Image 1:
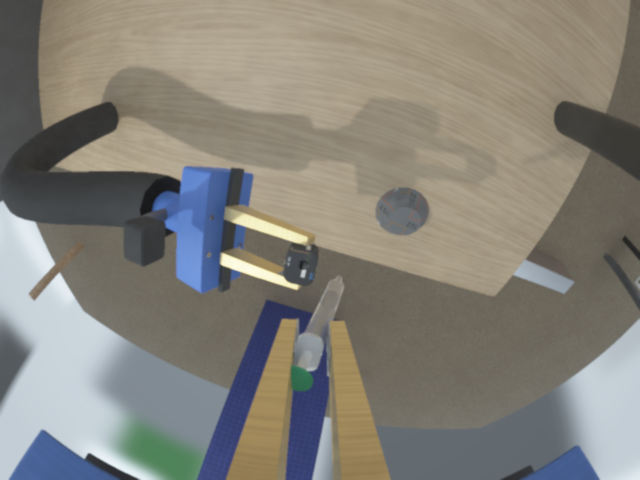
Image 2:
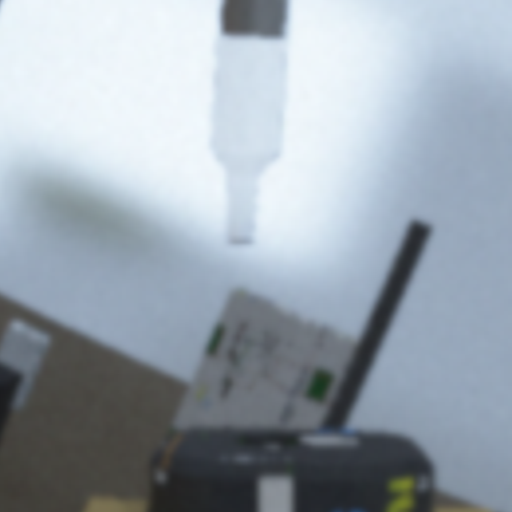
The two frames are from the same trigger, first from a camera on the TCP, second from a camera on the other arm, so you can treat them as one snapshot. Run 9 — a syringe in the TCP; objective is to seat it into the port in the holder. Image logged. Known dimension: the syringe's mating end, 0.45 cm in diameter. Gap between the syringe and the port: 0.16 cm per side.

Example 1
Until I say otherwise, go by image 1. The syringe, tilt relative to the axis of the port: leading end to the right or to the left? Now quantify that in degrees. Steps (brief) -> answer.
Leading end at (339, 278)
50 mm back along its center line: (322, 319)
If it were straight, that would be at (344, 321)
The difference has a component of 22.3 px to the left
At about 2.12 px/mm, that's 22.3 / 2.12 = 10.5 mm
Its rear end leans asin(10.5 / 50) = 12° that way, so its leading end points to the right
Answer: right, 12°
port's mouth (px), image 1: (303, 265)
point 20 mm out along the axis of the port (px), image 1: (301, 276)
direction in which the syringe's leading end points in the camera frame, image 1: [0.23, -0.26, 0.94]
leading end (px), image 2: (240, 241)
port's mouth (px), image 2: (268, 440)
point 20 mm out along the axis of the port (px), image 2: (273, 257)
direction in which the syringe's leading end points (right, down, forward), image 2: [-0.07, 0.99, 0.10]
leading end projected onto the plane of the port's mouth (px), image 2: (235, 407)
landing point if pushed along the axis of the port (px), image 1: (337, 265)
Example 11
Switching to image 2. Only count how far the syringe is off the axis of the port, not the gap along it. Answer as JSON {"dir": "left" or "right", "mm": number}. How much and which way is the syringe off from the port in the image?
{"dir": "left", "mm": 4.0}
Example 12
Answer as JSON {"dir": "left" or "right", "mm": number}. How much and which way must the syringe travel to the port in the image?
{"dir": "right", "mm": 4.0}
